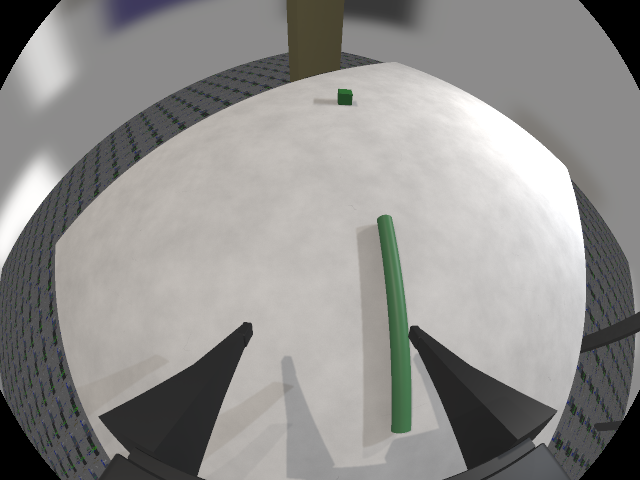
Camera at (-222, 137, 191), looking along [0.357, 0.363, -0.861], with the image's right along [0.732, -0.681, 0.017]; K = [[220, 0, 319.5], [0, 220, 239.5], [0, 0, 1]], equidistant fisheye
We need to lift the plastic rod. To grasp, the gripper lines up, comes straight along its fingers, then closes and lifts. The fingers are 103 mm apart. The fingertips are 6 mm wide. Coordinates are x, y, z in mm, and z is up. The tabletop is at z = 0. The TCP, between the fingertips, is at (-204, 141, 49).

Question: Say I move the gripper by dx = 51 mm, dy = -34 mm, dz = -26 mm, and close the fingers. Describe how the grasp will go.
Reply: The fingers miss it, and close on air.
